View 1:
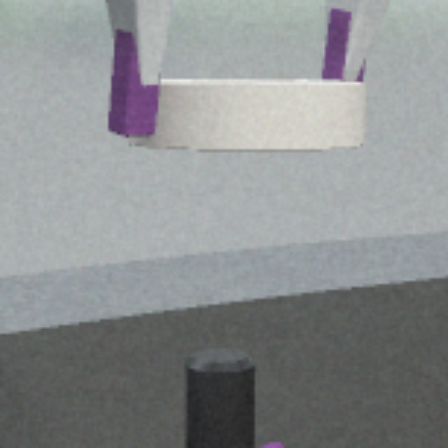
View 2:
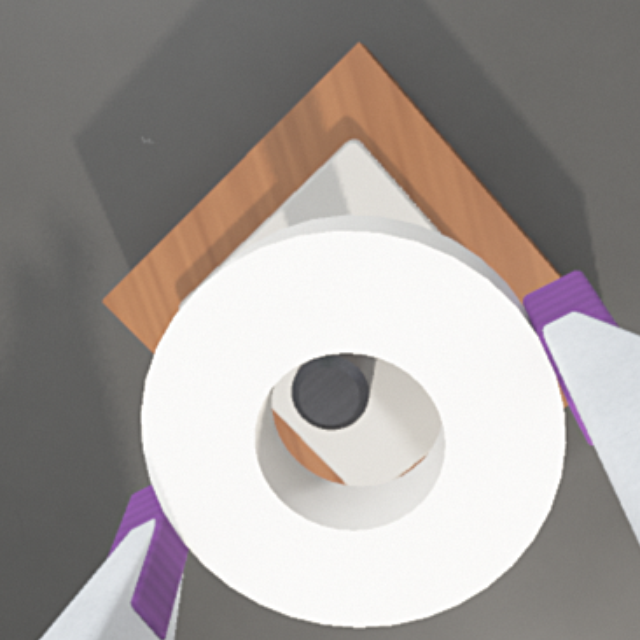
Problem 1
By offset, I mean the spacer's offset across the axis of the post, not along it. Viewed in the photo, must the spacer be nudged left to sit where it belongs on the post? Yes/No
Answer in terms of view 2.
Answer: Yes
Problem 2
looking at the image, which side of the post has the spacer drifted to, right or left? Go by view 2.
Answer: right
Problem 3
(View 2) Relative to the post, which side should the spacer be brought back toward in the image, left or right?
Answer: Left
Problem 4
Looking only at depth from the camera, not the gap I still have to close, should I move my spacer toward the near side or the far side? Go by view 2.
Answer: Toward the far side.
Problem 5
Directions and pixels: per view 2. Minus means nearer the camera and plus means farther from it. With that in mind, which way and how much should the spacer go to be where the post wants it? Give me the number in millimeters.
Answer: +18.4 mm
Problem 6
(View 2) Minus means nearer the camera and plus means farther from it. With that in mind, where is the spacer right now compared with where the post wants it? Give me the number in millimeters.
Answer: -18.4 mm
